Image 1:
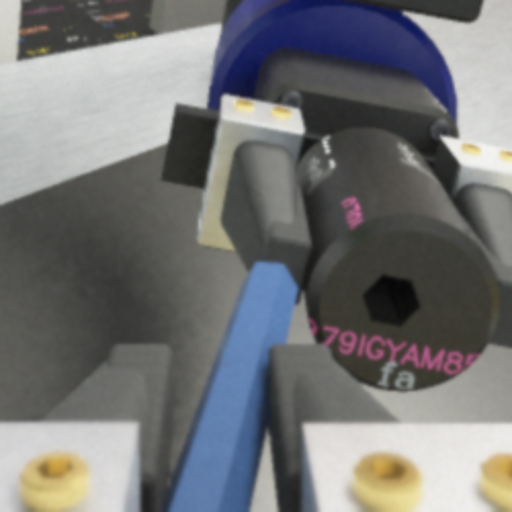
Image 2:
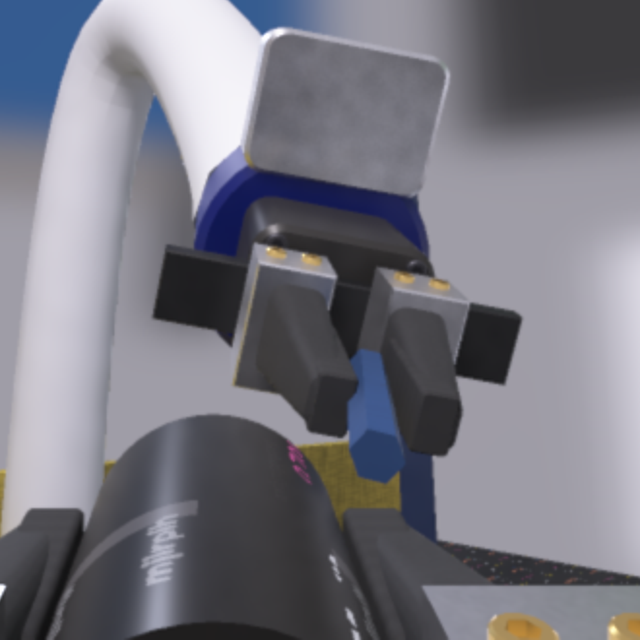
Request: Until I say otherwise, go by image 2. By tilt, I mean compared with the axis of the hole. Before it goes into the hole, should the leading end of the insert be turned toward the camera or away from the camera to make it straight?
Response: away

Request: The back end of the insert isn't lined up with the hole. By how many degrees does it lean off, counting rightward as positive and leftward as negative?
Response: +9°

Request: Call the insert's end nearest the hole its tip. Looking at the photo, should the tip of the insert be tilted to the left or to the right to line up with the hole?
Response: To the right.

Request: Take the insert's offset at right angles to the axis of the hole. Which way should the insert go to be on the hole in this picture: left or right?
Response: left

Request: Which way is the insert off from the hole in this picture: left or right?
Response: right

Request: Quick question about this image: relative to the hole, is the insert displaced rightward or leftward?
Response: It's displaced rightward.
